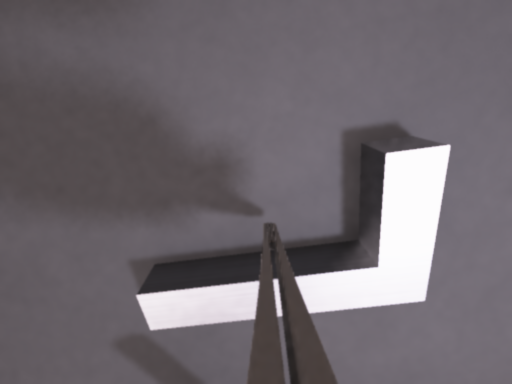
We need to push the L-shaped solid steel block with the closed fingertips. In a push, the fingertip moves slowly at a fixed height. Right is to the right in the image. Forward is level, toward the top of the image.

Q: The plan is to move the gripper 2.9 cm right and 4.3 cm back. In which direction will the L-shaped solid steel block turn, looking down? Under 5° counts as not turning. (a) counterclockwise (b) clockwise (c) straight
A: a

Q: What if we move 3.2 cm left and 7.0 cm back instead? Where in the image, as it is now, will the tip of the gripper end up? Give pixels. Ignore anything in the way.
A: [221, 314]

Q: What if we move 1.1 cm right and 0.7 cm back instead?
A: [287, 235]

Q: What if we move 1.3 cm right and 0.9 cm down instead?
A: [288, 218]
